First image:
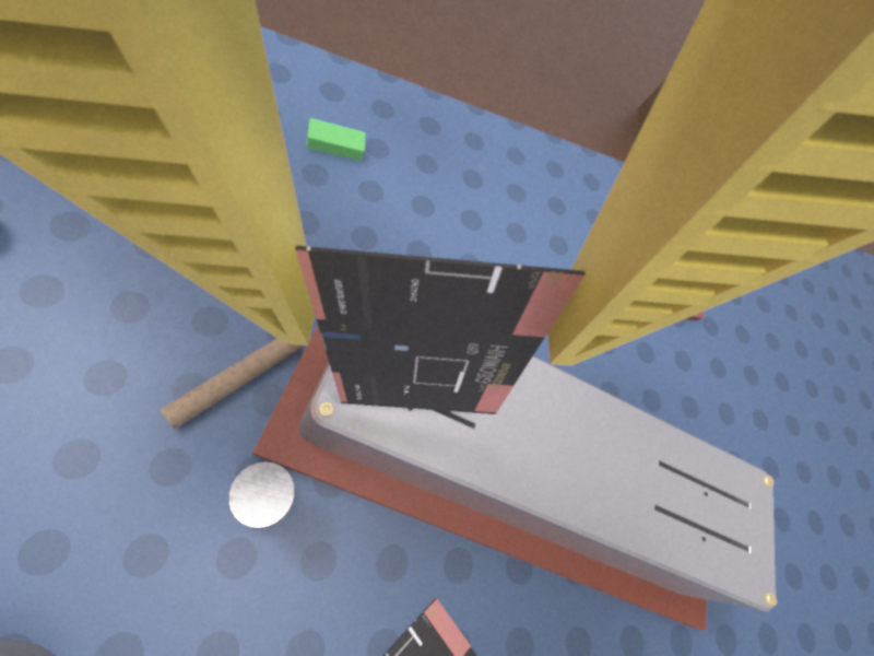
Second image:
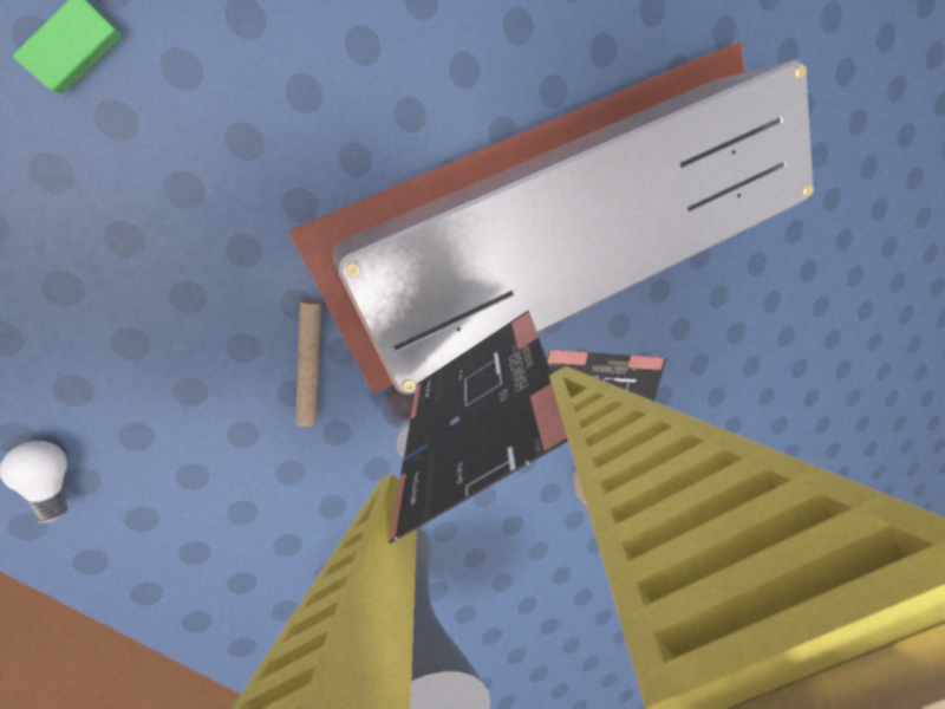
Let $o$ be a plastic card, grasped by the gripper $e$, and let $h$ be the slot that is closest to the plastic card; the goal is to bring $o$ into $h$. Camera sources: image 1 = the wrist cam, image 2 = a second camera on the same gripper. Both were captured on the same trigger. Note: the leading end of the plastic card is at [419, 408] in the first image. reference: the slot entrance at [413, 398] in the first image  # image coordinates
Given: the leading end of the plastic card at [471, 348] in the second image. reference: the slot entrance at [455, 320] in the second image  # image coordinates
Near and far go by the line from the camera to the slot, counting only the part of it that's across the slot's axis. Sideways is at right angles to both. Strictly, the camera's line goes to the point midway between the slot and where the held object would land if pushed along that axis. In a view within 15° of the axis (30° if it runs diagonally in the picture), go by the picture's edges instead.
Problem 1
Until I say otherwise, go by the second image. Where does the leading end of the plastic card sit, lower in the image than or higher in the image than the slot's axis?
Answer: Lower
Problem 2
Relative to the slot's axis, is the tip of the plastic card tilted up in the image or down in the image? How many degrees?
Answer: 5° up
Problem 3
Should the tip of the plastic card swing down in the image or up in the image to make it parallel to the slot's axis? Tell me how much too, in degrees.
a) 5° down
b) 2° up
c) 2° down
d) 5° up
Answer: a
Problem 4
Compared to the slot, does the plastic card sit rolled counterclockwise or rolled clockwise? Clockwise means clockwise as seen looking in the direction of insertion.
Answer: Counterclockwise
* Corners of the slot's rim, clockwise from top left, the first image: [349, 366], [476, 423], [474, 428], [347, 371]
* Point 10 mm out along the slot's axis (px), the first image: [422, 392]
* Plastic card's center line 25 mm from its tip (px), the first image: [423, 381]
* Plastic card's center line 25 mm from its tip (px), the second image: [472, 376]
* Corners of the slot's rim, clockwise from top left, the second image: [393, 346], [511, 290], [513, 295], [396, 351]
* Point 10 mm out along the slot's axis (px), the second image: [461, 326]
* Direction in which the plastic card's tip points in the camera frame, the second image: [-0.02, -0.41, 0.91]
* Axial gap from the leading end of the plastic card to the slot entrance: 16 mm
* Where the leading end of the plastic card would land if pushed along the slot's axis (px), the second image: [460, 336]
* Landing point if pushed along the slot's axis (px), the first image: [405, 416]
